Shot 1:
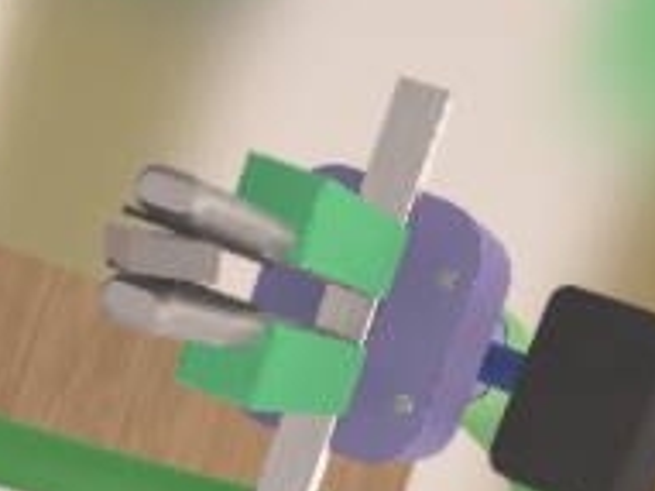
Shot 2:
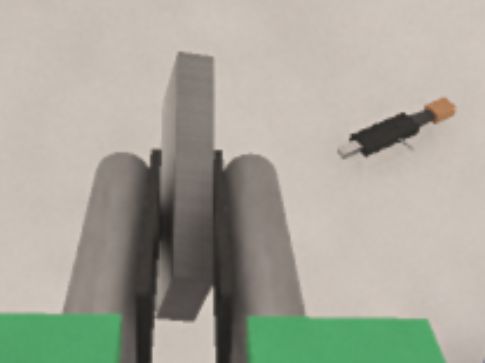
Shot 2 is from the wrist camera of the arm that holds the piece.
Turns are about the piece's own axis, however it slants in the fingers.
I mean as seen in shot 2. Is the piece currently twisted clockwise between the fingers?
yes
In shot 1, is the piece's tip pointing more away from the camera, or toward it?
toward
